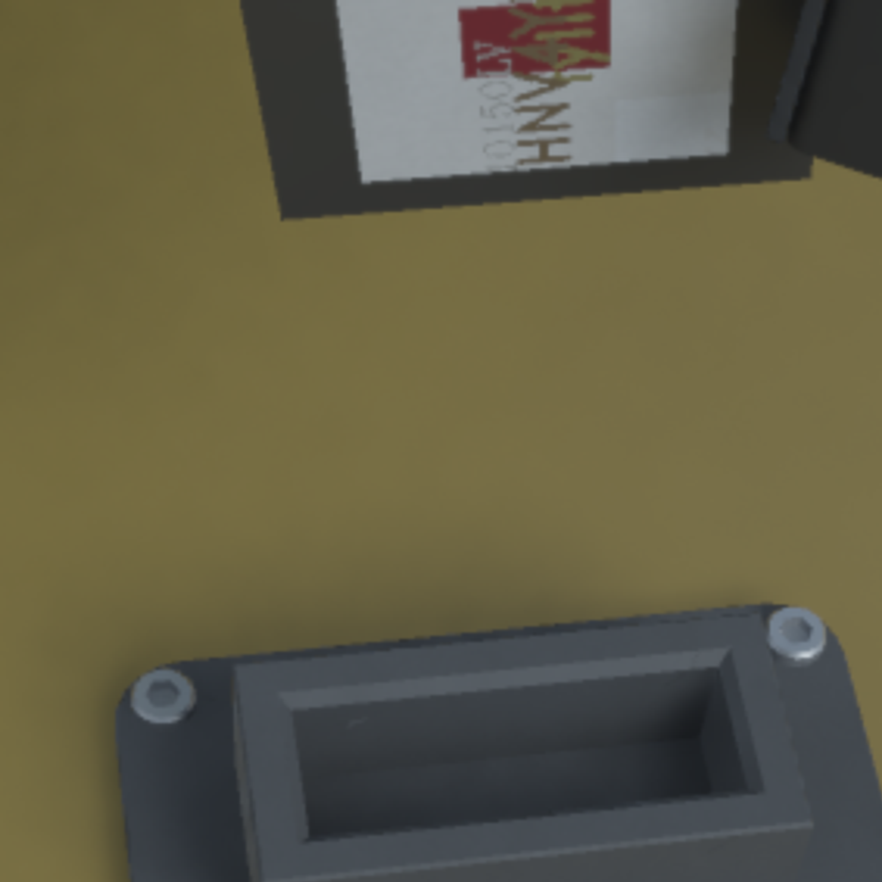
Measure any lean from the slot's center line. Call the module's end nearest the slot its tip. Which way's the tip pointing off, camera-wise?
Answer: Away from the camera.
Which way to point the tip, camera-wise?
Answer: Toward the camera.
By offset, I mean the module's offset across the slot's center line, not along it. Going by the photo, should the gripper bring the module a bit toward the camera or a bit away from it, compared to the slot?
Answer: A bit toward the camera, 22 mm.
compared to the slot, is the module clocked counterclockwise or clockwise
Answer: clockwise
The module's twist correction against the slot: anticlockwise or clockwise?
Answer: The twist correction is anticlockwise.
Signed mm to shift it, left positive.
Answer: -5 mm
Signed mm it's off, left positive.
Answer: 5 mm
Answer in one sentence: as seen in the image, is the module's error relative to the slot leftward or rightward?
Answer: Its error is leftward.
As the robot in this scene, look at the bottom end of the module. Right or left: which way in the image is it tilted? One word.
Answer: right
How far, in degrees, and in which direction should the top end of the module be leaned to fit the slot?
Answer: 6° to the right
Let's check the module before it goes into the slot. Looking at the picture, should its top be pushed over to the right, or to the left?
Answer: Right
